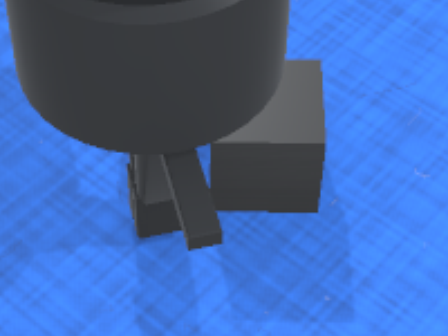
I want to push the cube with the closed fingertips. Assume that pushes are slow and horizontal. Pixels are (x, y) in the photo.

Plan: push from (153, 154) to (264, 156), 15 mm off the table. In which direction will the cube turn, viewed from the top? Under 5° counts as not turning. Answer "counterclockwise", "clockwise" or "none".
counterclockwise
